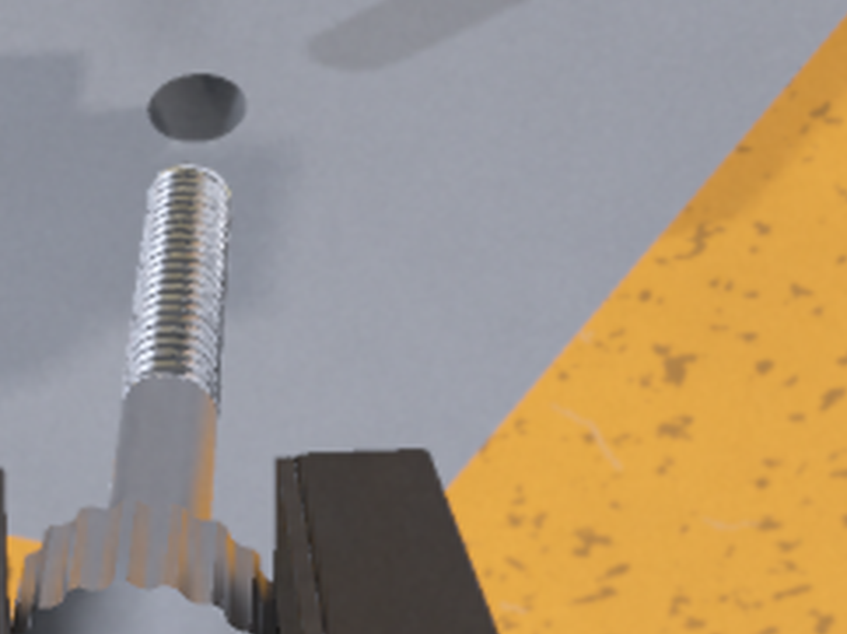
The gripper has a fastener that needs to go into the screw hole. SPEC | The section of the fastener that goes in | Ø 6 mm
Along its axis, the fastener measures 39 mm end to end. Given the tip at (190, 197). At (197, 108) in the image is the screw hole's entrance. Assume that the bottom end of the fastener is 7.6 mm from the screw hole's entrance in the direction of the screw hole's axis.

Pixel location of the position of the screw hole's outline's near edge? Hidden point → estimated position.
(193, 73)
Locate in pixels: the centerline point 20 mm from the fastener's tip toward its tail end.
(169, 414)
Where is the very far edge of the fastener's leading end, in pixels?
(193, 233)
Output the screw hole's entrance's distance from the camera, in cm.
15.0 cm
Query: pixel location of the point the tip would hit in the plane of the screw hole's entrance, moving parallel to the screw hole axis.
(181, 109)
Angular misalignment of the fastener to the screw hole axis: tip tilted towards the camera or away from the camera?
Away
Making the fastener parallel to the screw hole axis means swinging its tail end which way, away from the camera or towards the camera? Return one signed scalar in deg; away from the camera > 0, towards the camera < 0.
16
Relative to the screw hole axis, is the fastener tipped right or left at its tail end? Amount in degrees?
7° left
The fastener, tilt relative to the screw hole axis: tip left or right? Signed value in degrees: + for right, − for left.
7
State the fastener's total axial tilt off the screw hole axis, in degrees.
17
